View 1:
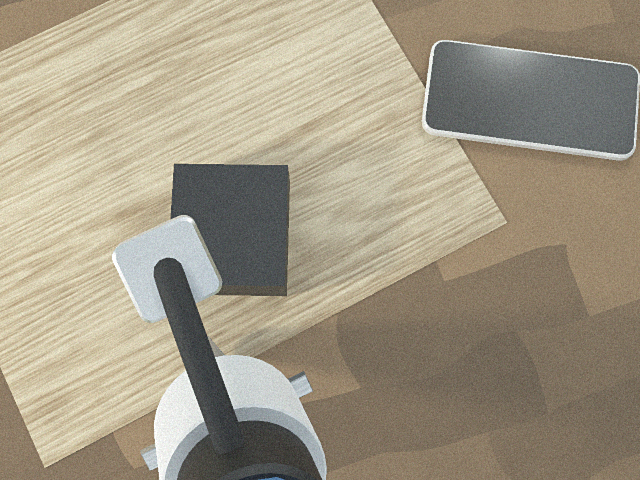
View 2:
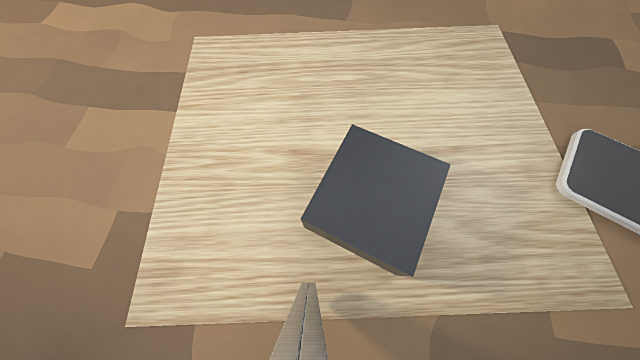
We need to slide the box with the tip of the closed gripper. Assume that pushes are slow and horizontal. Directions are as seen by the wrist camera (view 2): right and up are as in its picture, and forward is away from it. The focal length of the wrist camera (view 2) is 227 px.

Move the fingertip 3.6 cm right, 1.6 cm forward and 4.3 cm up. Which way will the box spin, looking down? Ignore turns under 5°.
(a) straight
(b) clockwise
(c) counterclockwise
a
